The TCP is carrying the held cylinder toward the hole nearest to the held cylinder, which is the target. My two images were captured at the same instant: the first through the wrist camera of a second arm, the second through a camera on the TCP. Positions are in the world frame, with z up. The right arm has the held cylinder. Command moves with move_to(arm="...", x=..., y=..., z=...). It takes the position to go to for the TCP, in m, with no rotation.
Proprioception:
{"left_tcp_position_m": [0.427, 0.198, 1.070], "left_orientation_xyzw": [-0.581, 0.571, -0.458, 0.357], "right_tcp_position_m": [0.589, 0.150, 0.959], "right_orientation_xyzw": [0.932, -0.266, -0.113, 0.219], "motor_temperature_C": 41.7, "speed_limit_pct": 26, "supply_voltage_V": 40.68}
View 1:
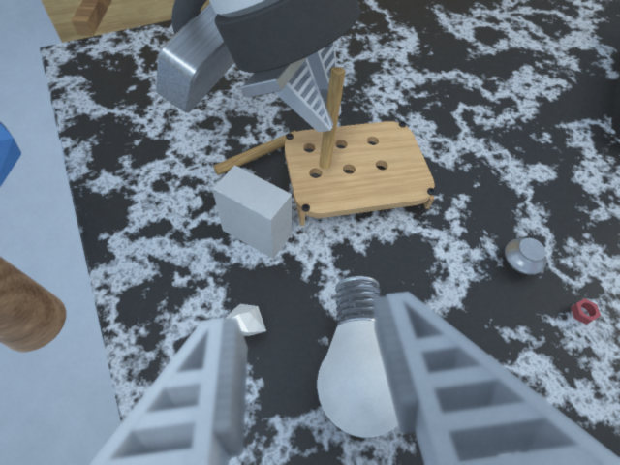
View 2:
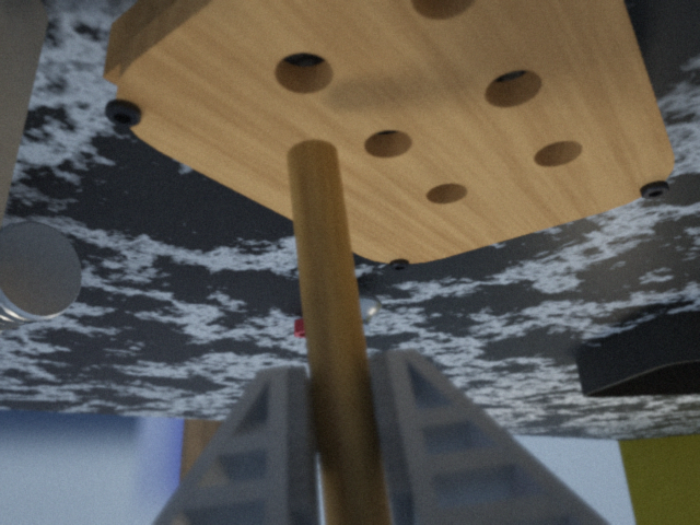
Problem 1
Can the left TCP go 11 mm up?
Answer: move_to(arm="left", x=0.427, y=0.198, z=1.081)
